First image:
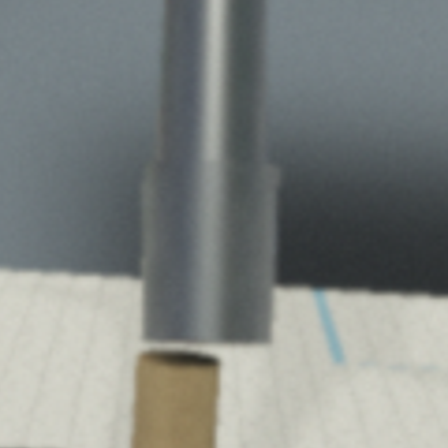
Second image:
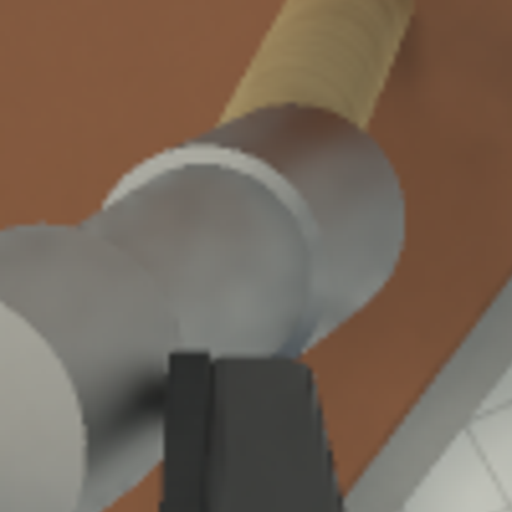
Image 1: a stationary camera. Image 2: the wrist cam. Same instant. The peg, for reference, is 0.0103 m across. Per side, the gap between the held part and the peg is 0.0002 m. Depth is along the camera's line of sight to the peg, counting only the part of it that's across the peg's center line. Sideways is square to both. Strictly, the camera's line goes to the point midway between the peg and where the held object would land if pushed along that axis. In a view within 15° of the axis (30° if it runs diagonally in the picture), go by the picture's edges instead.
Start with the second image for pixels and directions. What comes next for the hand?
Tilt the held part's back end 10° right and 6° to the far side, pivoting on its leading end. Move the held part 0.28 cm left and 0.19 cm to the far side. Then guide it straight on.
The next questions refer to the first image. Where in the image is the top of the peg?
(178, 358)
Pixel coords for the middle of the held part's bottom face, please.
(206, 344)
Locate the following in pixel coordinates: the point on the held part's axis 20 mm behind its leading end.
(211, 174)
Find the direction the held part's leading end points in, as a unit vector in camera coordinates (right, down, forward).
[-0.03, 1.00, 0.06]
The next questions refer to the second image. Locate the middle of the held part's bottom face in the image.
(295, 215)
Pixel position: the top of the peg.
(252, 210)
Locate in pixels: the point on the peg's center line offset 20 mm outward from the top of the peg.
(204, 311)
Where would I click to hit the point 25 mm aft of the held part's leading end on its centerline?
(189, 280)
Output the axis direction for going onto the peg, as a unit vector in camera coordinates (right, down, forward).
[0.15, -0.35, 0.92]
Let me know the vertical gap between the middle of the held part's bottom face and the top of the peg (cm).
0.22
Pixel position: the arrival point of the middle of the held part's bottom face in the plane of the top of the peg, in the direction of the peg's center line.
(300, 205)
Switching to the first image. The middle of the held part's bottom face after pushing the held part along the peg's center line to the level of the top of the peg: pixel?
(205, 362)
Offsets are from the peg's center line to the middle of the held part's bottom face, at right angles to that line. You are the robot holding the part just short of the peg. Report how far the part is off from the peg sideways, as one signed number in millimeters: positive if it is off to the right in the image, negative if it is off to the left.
+3.2 mm
